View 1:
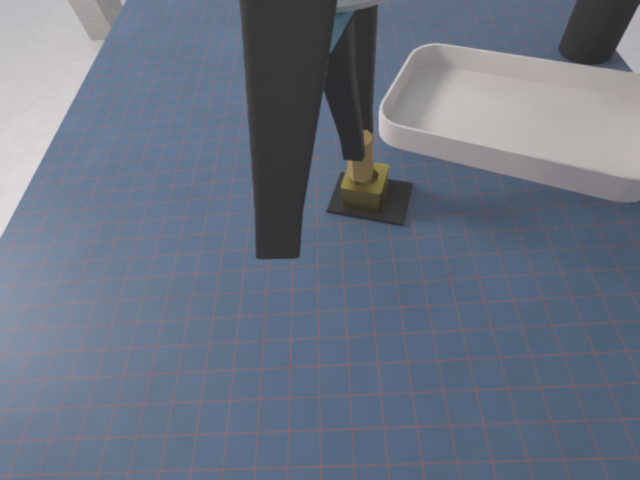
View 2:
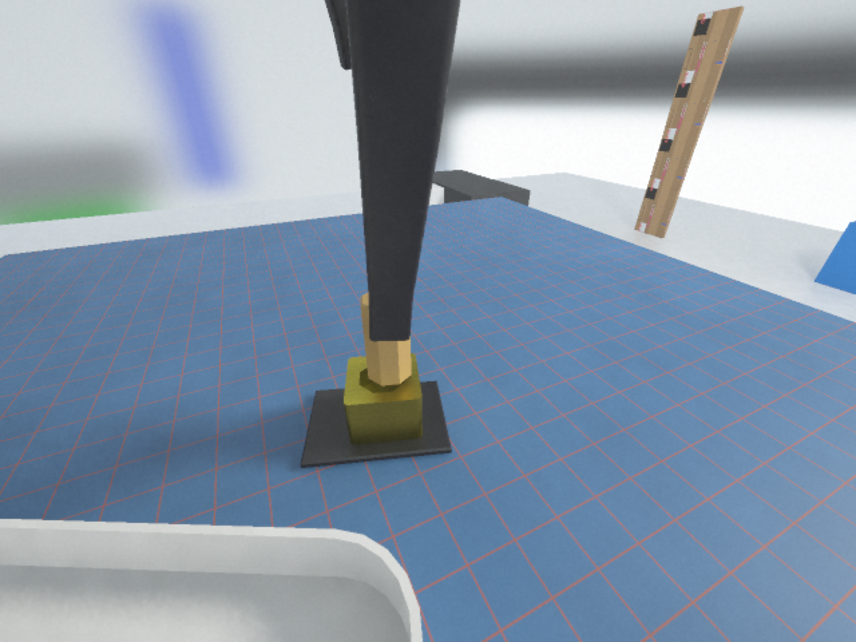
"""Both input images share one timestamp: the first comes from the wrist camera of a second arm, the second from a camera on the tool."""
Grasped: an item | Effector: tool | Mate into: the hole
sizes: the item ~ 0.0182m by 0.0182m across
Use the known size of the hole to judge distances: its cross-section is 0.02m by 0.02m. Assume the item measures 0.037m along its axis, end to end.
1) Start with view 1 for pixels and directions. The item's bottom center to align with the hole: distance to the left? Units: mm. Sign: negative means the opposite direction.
-3
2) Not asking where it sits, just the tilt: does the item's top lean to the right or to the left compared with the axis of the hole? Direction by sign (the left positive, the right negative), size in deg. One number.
0
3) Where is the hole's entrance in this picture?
(365, 176)
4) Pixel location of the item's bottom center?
(360, 173)
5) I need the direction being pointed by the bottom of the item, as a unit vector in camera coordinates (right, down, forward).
[0.10, 0.56, 0.82]
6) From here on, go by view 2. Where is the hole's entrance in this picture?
(382, 376)
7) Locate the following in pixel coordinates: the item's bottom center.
(389, 372)
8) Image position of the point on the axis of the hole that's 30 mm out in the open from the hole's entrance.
(377, 317)
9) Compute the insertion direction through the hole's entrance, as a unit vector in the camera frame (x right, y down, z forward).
[0.00, 0.85, 0.52]
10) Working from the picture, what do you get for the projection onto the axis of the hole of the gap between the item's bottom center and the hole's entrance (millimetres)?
2
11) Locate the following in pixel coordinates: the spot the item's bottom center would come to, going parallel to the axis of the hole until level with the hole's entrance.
(390, 375)
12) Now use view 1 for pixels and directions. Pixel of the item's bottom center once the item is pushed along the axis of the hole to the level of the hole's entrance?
(361, 175)
